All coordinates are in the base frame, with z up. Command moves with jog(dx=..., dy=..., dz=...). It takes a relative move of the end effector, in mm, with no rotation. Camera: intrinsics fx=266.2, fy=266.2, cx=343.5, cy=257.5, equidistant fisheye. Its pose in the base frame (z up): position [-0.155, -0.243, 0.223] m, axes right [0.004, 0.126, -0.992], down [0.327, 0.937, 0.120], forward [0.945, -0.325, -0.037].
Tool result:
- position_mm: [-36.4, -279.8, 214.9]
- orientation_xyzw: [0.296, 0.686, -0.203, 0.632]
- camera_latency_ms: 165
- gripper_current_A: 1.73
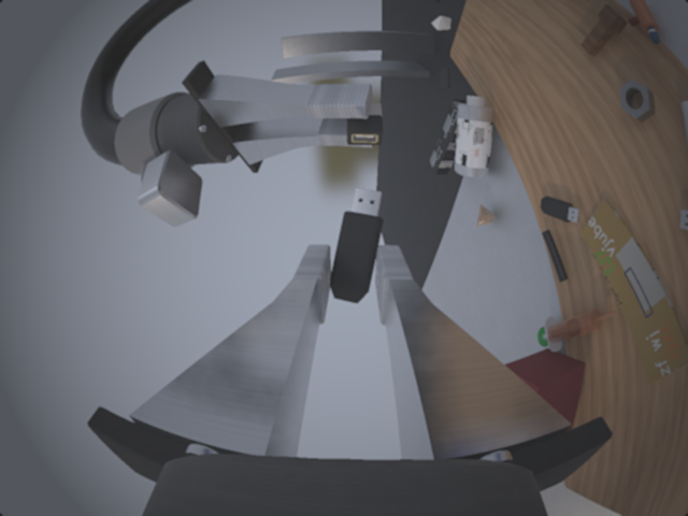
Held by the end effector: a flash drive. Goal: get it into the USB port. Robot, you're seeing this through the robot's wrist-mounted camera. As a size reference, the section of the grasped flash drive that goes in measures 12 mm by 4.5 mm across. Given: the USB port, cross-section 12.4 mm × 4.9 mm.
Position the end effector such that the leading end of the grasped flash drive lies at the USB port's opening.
jog(dx=0.7, dy=-34.9, dz=-3.9)
